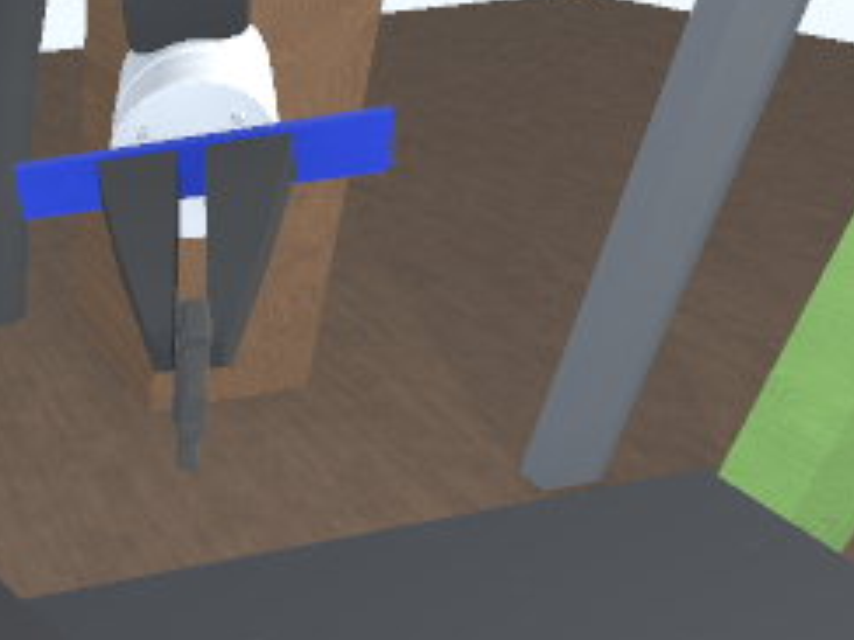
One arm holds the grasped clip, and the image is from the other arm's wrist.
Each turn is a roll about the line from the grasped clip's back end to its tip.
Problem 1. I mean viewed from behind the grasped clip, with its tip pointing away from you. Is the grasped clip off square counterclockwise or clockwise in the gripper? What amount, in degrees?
9° counterclockwise
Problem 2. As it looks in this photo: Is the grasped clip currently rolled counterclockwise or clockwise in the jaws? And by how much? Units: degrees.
9° clockwise
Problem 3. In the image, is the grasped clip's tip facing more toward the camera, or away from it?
Toward
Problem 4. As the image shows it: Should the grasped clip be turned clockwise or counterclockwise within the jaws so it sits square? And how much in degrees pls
9° counterclockwise
